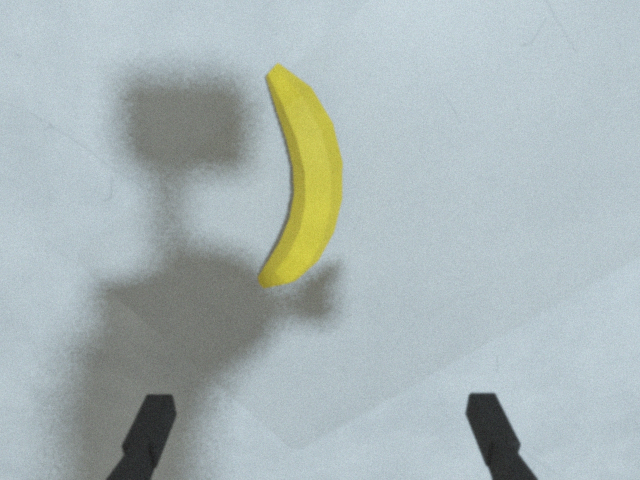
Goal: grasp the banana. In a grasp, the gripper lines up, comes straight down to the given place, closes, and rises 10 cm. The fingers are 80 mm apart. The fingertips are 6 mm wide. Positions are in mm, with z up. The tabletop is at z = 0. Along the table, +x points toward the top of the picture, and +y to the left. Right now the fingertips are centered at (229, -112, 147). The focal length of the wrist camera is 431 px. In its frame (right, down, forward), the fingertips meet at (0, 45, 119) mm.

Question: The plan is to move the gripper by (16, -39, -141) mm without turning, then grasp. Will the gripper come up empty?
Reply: Yes

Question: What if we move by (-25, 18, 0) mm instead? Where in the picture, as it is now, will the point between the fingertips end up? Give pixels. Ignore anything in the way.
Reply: (261, 466)

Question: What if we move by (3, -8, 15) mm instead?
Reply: (354, 444)
